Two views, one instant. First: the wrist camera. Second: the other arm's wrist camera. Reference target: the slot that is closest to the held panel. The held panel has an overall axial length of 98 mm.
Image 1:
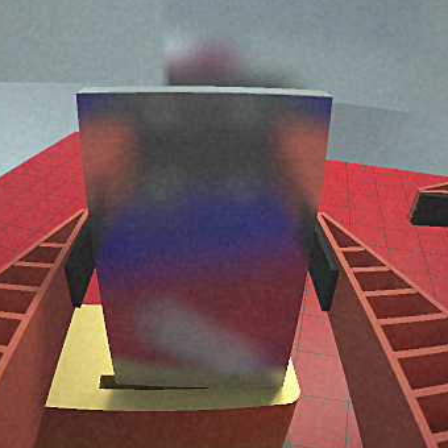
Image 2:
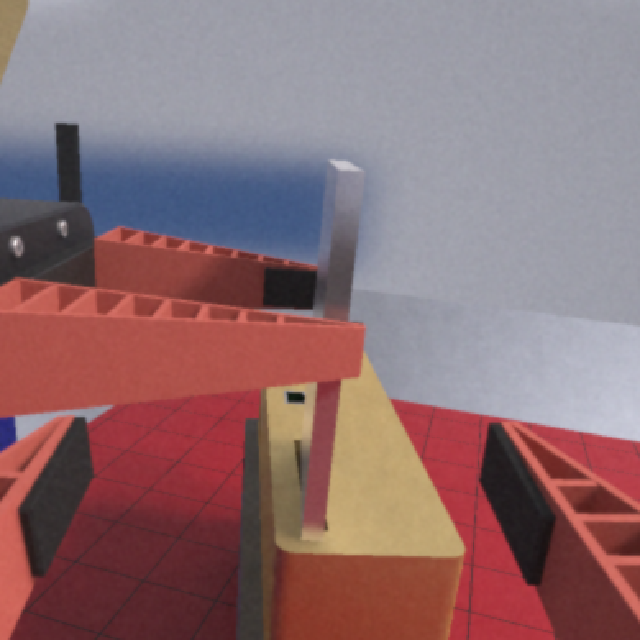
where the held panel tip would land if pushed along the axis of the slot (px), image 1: [199, 381]
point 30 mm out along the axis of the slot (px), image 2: [316, 394]
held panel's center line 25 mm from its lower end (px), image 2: [317, 416]
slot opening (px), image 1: [182, 382]
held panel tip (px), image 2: [310, 487]
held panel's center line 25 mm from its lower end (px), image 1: [200, 331]
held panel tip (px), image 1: [199, 381]
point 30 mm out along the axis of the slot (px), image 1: [181, 321]
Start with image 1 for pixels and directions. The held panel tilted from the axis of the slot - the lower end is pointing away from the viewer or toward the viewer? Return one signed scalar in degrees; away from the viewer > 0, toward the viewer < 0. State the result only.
-1
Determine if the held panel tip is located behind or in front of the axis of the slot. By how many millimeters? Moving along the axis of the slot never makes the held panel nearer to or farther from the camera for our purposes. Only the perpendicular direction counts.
0 mm
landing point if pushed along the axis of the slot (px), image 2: [310, 488]
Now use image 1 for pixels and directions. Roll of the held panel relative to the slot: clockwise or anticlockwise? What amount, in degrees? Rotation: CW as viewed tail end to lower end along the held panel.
4° clockwise
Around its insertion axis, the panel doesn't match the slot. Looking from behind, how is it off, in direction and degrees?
Clockwise by 4°
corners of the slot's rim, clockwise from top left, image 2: [293, 439], [310, 440], [328, 530], [306, 529]
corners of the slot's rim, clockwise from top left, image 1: [100, 374], [264, 370], [267, 384], [98, 388]
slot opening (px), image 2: [308, 479]
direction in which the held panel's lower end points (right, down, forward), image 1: [-0.01, 0.91, 0.42]
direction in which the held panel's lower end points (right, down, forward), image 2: [-0.07, 0.93, 0.36]
